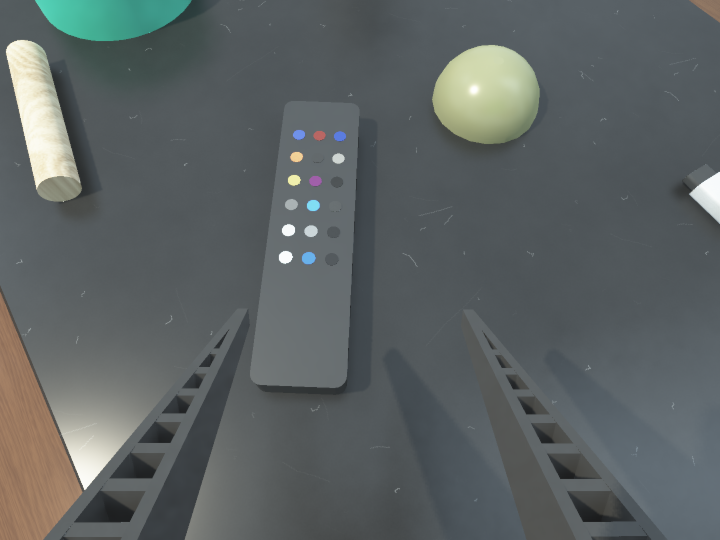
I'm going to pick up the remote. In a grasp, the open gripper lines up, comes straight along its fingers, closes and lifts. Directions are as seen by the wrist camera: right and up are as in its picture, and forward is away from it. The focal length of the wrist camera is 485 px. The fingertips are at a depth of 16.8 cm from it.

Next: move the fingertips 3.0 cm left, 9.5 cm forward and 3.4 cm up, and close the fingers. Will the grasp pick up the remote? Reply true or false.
true
